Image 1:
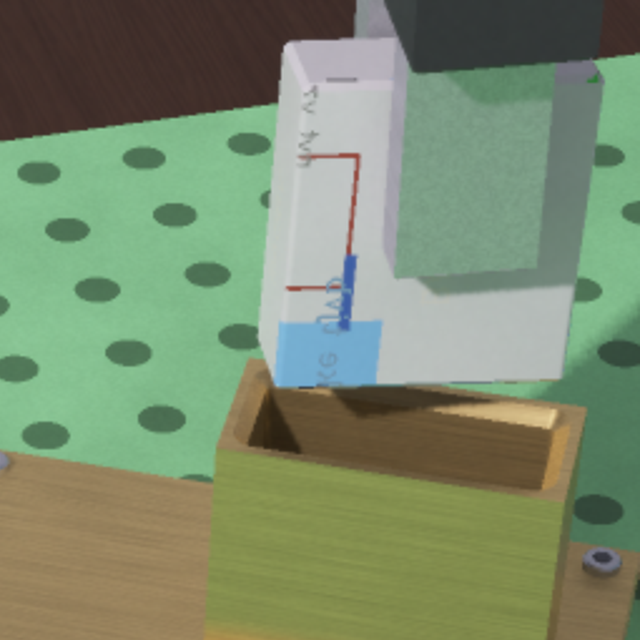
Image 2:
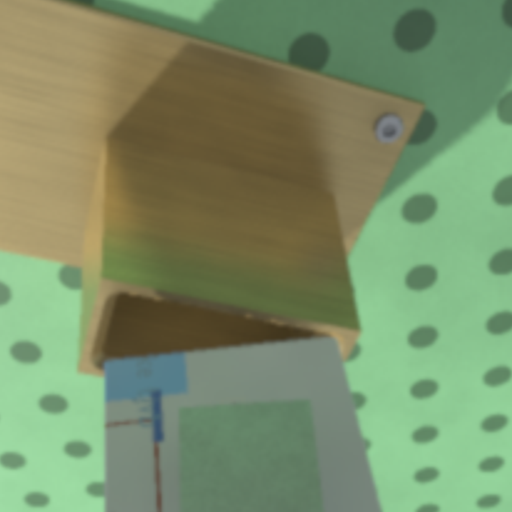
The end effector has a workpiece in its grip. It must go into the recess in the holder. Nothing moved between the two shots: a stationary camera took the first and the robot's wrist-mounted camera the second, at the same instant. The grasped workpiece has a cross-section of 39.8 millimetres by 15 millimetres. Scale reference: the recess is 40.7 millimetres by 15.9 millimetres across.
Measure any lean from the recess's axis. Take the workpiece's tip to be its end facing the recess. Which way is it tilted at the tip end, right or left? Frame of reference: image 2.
left

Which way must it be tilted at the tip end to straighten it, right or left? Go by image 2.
right

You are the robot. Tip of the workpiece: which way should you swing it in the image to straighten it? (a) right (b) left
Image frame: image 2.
a

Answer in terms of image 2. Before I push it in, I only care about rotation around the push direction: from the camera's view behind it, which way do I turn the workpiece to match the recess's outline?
Clockwise

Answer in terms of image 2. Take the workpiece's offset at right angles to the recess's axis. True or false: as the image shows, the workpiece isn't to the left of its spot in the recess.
True

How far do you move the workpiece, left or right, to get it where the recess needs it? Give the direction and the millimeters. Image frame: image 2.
0.7 mm left

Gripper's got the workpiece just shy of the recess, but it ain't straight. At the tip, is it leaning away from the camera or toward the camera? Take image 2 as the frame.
Away

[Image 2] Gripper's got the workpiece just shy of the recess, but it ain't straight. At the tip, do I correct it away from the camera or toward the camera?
Toward

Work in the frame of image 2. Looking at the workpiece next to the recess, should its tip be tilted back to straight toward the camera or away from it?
Its tip should be tilted back toward the camera.

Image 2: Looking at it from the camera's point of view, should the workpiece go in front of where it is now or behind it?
behind

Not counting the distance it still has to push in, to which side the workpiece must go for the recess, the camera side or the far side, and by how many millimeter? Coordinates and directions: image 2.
To the far side, 2.8 mm.
